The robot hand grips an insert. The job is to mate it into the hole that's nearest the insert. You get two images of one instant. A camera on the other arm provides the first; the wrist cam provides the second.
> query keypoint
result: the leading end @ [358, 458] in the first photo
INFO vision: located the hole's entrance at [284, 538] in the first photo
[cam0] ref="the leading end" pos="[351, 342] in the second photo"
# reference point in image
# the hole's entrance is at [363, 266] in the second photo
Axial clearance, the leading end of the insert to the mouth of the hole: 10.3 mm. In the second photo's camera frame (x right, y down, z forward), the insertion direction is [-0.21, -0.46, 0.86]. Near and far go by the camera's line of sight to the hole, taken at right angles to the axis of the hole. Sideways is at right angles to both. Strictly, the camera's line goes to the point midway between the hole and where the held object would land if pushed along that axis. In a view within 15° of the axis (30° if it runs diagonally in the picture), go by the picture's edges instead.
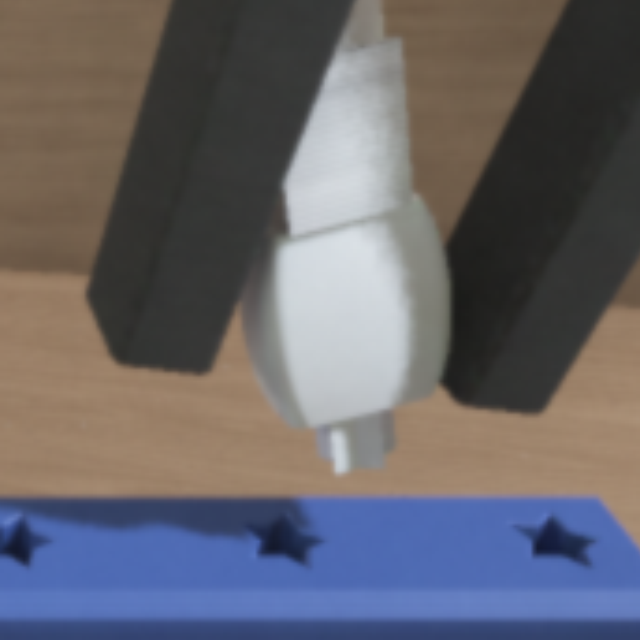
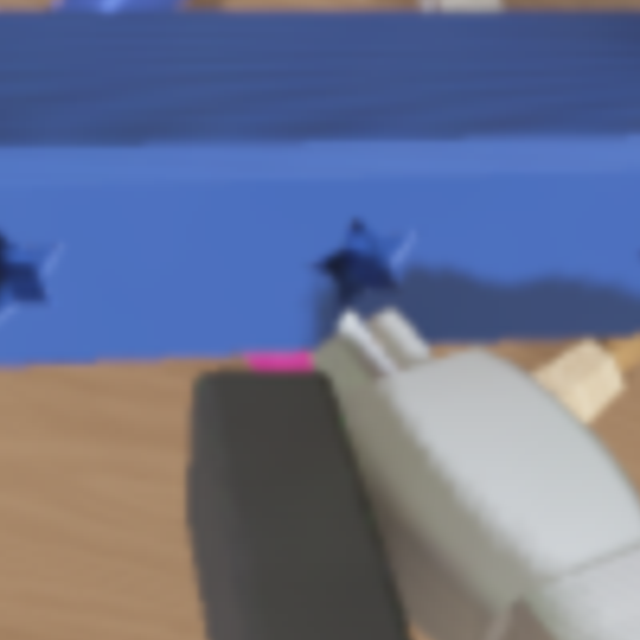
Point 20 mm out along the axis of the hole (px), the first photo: [325, 371]
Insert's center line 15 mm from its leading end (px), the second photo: [477, 497]
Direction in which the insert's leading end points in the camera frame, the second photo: [-0.42, -0.60, 0.68]
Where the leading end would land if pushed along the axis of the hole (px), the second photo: [300, 266]
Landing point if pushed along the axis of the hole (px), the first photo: [335, 540]

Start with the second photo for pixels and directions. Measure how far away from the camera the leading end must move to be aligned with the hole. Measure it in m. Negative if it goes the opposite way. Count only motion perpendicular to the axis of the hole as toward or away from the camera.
0.0034

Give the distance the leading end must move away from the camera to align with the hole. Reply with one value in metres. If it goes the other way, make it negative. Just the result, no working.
0.0034

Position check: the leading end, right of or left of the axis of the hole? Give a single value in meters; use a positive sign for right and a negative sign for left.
-0.0039

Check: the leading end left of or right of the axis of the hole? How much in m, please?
Left, 0.0039 m

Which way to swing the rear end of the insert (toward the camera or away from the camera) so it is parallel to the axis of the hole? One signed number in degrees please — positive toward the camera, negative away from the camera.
18

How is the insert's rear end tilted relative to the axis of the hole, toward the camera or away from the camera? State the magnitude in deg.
Away, 18°

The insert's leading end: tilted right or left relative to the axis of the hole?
Left

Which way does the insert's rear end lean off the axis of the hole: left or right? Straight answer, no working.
Right

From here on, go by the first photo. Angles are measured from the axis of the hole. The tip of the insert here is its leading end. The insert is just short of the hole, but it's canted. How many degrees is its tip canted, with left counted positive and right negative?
-18°
